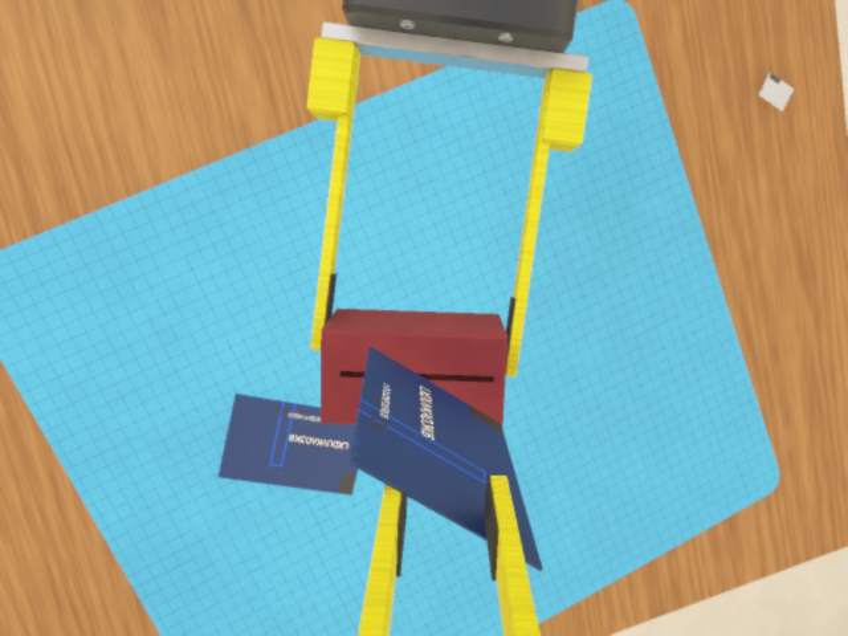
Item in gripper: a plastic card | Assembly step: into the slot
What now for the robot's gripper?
Tilt the plastic card's back end 3 degrees left and 4 degrees towards the camera, pivoting on its tip. Twist it 31 degrees counterclockwise, as seen from its back end. Shift the plastic card 6.9 mm left and 0.6 mm towards the camera. Then guide it straight in.

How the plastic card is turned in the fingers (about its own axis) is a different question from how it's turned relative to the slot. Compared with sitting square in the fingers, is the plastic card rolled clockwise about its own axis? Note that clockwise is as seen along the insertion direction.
yes
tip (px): (436, 386)
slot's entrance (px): (417, 376)
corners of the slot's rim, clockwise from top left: (340, 370), (494, 376), (494, 382), (340, 377)
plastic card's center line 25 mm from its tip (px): (438, 414)
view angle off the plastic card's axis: 21 degrees
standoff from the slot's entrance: 8.3 mm
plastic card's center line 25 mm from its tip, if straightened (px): (435, 409)
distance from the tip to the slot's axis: 6.9 mm
